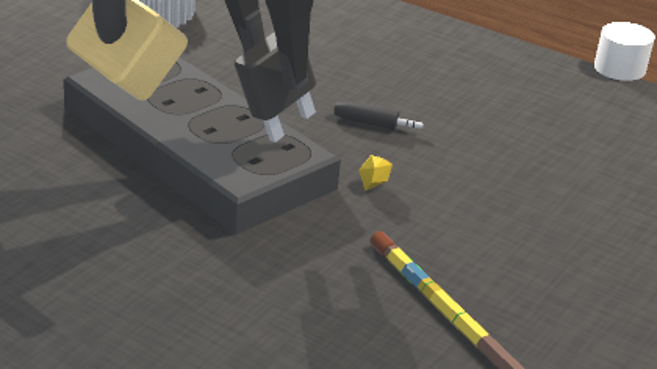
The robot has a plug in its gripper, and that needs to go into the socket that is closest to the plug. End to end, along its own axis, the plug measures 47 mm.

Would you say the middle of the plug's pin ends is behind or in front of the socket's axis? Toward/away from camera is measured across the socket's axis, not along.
behind
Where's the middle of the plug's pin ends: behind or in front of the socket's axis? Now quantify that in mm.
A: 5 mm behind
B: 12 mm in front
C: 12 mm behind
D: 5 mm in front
A
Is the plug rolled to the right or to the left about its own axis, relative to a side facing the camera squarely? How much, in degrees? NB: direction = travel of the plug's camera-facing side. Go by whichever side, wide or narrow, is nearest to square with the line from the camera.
34.6 degrees right
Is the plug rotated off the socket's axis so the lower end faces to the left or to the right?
right
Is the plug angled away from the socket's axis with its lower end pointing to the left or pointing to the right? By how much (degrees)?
19.3 degrees right
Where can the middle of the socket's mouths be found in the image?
(271,154)
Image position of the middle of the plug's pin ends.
(293,127)
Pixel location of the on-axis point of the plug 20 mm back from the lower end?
(282,93)
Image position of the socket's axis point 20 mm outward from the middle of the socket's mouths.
(274,119)
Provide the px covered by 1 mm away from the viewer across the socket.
1.1
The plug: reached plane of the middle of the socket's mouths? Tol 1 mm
no
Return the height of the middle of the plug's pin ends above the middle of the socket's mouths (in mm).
14
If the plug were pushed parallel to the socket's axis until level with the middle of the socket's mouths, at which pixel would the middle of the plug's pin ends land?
(291,150)
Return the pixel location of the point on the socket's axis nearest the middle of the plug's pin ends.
(273,130)
